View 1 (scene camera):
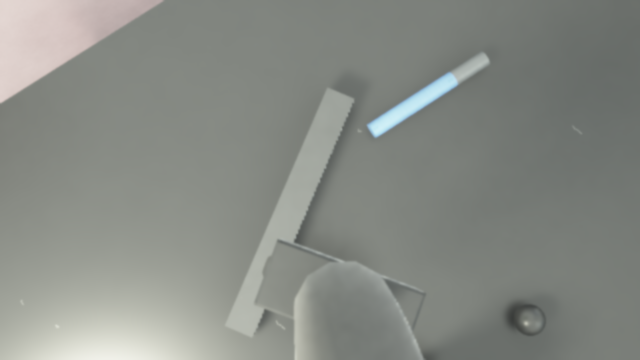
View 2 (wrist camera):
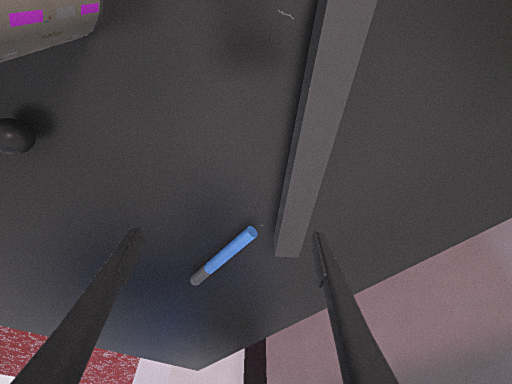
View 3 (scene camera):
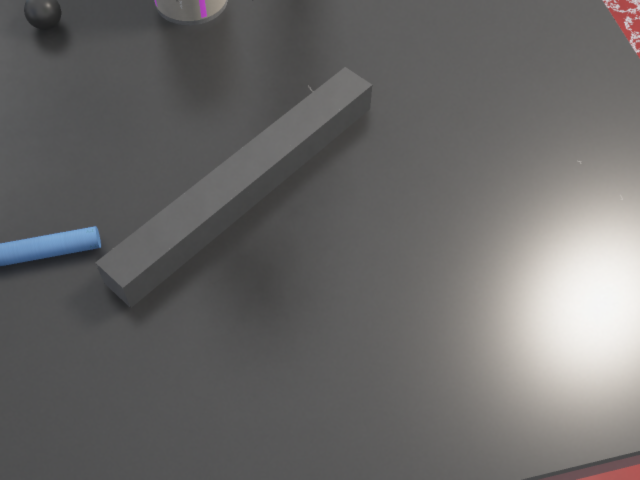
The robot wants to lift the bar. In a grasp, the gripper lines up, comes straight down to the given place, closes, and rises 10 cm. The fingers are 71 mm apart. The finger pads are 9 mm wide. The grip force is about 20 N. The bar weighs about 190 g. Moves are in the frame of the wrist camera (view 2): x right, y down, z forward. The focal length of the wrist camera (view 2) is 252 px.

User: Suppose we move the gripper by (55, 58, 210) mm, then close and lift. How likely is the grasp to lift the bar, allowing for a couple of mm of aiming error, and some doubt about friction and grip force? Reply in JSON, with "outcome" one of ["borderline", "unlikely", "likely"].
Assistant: {"outcome": "borderline"}

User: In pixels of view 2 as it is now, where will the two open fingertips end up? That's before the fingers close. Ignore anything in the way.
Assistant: (262, 252) and (318, 253)

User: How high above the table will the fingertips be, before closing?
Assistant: 19 mm
